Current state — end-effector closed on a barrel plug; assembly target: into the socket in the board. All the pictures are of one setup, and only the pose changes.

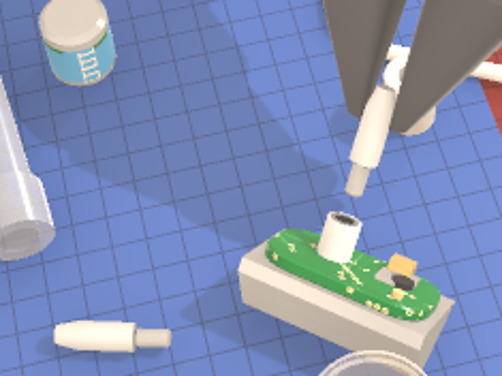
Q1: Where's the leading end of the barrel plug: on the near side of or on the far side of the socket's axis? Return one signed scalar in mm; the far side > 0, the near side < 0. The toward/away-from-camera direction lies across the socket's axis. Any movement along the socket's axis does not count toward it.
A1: 0.0
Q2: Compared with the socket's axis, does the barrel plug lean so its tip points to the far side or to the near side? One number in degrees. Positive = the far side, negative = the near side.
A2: 0
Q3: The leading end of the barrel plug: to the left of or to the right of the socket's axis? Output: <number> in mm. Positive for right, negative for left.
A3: 0.0

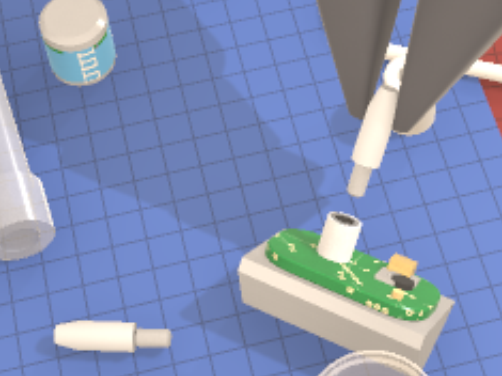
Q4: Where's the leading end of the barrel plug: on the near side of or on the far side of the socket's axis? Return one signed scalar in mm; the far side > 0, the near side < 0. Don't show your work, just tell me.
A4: -1.3
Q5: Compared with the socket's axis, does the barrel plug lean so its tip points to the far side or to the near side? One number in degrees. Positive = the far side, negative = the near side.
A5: 1
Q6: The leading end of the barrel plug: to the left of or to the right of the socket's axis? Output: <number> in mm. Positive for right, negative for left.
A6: 0.5

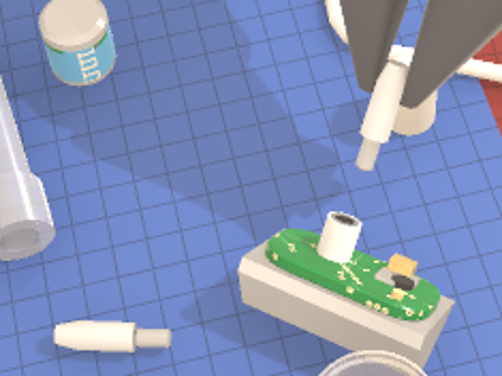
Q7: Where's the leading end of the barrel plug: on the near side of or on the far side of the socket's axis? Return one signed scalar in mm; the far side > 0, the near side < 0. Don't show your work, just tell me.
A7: 3.7
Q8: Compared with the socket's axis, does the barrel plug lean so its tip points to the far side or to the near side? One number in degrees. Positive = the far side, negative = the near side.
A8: 3
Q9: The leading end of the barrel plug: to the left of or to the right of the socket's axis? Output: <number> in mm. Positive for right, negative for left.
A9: 0.6

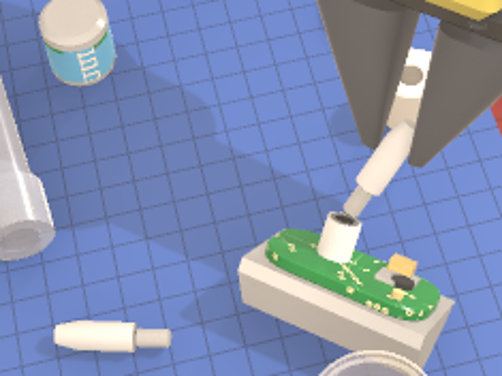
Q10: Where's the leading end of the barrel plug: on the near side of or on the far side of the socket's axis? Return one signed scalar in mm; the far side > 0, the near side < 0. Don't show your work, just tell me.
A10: 3.2
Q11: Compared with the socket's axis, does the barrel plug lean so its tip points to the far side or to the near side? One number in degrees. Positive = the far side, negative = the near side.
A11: 5
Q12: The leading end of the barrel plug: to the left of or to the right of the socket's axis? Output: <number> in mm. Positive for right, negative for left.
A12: 0.7
